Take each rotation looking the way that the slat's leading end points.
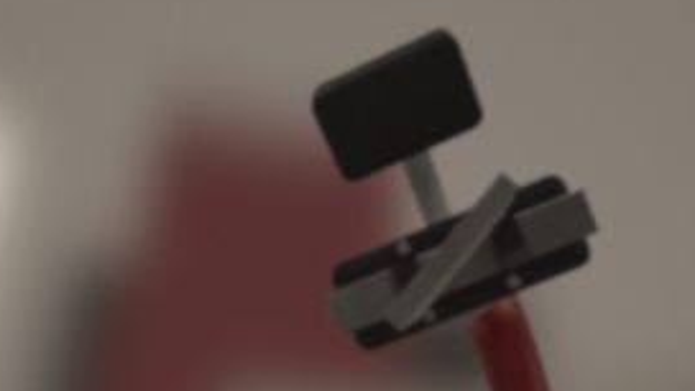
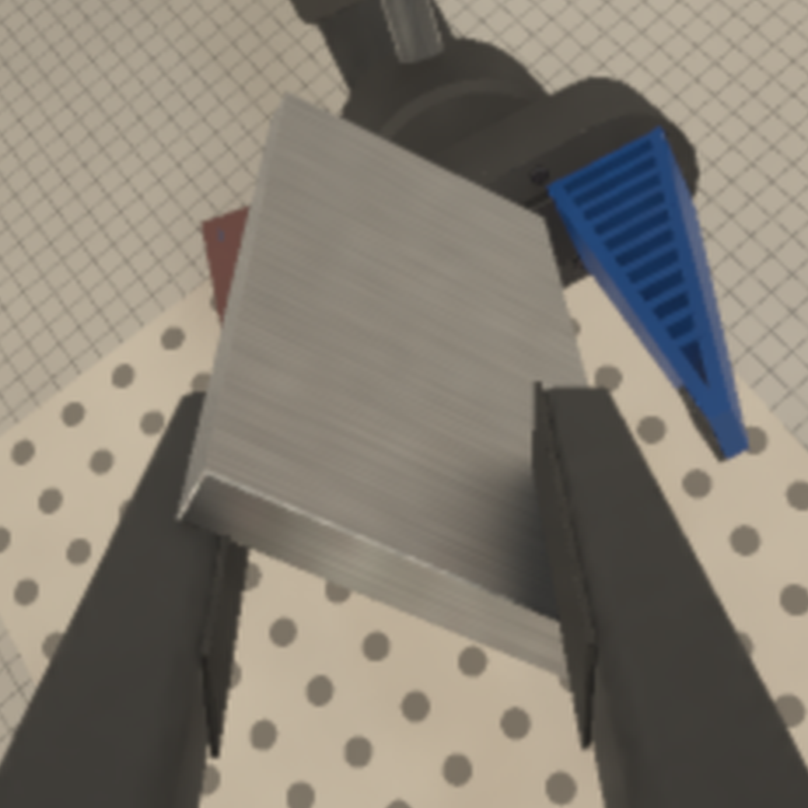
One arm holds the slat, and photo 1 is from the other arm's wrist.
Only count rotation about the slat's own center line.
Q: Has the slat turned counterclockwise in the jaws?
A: no
